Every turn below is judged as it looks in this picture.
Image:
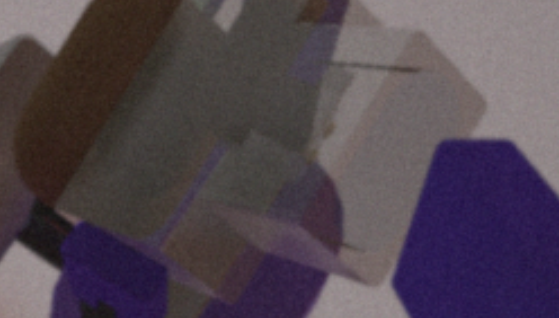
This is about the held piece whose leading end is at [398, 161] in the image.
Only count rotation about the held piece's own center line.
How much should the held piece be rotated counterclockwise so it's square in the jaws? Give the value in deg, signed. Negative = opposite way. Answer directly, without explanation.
-6.8
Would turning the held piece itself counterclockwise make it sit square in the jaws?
No
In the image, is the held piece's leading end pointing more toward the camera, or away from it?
Toward
